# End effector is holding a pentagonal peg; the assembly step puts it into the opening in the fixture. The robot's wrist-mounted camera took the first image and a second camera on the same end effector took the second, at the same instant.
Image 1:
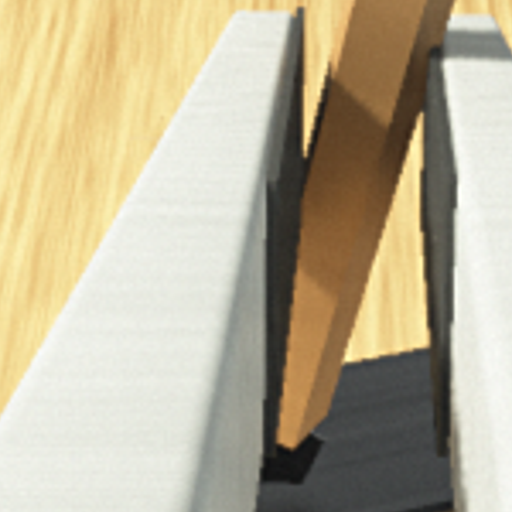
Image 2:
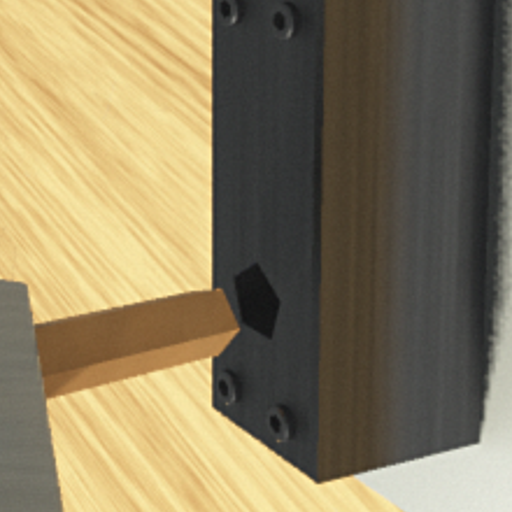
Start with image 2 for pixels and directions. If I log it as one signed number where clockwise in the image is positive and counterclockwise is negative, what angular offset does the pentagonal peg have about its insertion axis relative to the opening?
16°
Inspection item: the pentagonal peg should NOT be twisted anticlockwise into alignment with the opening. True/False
False
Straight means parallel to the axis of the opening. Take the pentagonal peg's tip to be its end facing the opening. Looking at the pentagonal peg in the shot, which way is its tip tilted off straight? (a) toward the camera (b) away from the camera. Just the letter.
b
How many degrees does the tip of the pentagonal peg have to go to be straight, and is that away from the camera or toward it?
16°, toward the camera
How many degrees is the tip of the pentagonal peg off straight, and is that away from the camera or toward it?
16°, away from the camera
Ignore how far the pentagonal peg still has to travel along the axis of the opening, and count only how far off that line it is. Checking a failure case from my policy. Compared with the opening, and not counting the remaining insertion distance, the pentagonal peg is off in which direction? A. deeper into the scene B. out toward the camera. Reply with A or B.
B
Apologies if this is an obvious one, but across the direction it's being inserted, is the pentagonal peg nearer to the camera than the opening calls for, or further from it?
nearer
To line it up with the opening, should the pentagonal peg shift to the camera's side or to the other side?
the other side
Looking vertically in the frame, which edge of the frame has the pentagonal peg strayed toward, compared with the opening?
The bottom edge
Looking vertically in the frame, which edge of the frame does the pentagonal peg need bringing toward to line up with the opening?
The top edge
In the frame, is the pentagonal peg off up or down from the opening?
down
